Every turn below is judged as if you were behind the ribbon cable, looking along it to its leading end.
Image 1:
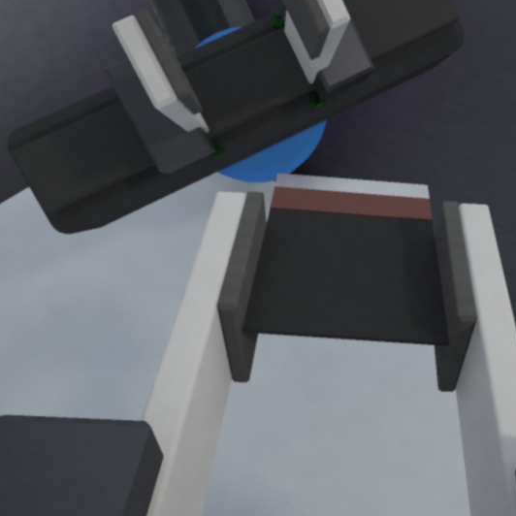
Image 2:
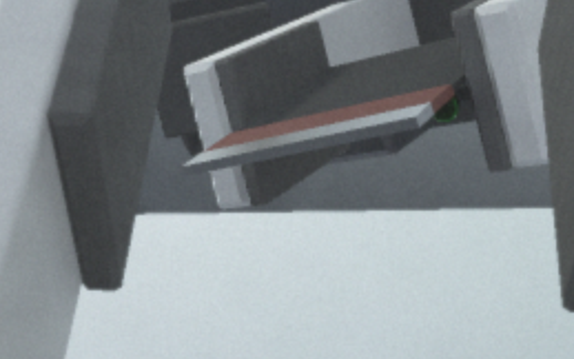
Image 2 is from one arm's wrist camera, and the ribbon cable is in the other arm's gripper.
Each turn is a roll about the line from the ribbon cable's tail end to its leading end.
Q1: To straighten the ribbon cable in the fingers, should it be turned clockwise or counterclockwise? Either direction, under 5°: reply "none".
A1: none
